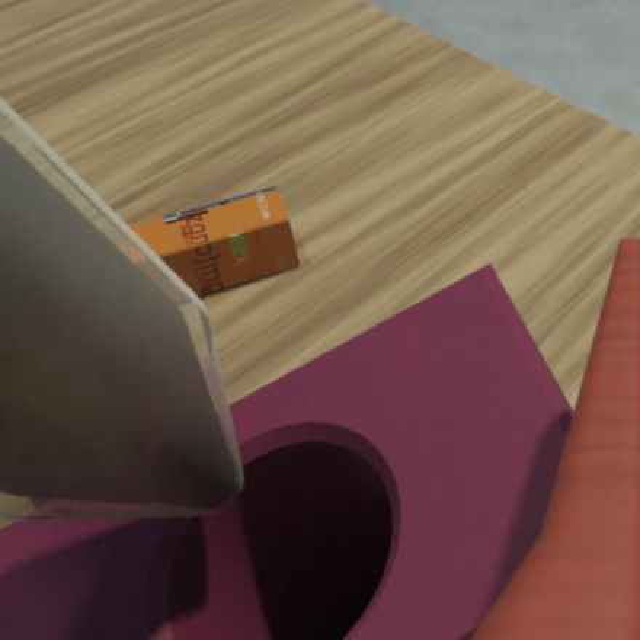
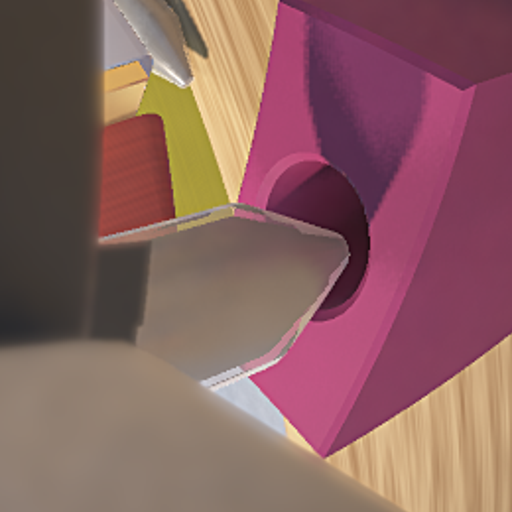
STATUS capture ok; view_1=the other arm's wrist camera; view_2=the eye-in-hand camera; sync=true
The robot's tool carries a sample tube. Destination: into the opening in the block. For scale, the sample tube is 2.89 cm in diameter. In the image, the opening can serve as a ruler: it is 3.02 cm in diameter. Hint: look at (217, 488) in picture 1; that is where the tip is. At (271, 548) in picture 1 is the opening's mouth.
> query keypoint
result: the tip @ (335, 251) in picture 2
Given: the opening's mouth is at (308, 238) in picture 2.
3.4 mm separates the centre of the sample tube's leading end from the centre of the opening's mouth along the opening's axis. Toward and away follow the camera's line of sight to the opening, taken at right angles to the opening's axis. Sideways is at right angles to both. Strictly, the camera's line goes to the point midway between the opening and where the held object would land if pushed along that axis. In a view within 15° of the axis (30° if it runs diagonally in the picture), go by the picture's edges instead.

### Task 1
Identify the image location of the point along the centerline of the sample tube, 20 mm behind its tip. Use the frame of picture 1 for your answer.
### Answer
(121, 414)
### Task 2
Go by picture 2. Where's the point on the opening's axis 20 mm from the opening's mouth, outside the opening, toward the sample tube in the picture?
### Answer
(241, 262)
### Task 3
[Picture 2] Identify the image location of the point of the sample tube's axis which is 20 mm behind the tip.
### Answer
(266, 278)
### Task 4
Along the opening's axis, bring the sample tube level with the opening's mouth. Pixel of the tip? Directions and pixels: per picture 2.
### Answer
(345, 247)
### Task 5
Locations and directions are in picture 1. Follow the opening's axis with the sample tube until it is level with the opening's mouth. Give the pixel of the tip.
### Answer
(231, 499)
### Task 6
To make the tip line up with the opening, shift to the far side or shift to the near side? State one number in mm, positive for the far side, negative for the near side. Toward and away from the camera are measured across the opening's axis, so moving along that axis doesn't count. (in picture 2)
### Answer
9.3
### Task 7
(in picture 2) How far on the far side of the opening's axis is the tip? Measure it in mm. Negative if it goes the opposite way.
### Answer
-9.3
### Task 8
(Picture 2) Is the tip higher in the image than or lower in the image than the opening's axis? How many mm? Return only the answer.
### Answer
4.4 mm lower
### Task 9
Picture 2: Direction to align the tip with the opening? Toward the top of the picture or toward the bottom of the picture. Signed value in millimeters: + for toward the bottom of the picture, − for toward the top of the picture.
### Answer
-4.4
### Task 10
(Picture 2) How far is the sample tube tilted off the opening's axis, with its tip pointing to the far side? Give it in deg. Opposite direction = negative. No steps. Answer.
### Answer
0.0
